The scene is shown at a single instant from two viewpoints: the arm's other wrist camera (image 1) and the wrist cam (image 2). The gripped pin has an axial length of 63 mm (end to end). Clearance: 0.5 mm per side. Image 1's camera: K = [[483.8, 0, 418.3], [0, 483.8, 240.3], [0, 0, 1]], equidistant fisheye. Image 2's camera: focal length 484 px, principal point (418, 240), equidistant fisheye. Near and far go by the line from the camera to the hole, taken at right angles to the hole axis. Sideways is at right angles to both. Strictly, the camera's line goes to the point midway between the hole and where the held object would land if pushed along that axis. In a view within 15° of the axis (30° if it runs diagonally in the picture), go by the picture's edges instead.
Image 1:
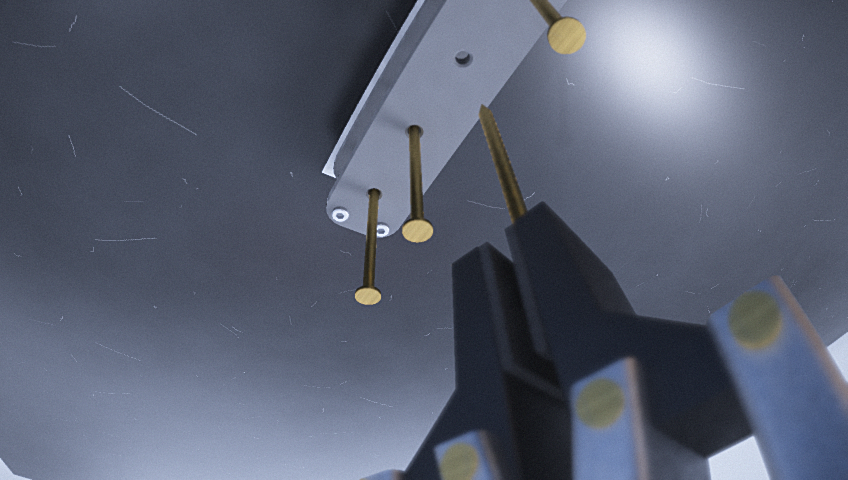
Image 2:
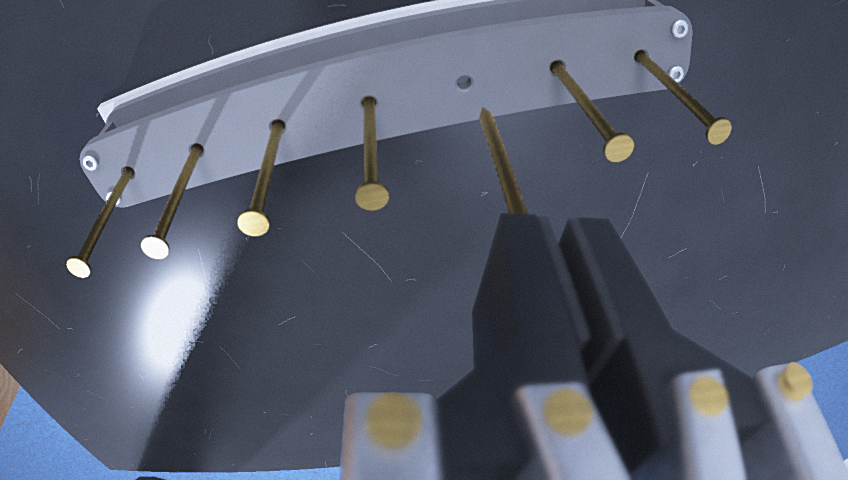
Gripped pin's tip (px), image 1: (481, 104)
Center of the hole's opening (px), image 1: (462, 58)
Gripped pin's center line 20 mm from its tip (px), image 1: (498, 151)
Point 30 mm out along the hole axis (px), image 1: (477, 115)
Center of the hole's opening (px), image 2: (464, 83)
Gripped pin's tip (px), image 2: (482, 107)
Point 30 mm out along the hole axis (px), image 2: (488, 141)
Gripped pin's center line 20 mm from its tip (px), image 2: (499, 154)
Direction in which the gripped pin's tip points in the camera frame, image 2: [-0.06, -0.69, 0.72]
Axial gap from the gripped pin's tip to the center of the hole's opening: 20.7 mm
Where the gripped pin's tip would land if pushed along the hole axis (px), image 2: (466, 72)
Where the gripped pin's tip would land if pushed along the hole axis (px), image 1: (471, 67)

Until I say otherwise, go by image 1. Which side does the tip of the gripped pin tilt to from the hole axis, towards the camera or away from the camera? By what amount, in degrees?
1.1 degrees away

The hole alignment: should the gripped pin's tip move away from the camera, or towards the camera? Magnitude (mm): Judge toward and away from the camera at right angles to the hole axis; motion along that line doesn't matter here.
3.2 mm towards

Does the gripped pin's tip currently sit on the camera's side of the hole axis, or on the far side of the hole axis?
Far side

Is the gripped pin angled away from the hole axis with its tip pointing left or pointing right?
Left

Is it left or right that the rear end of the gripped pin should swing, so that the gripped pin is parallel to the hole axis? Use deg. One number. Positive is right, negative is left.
-2.1
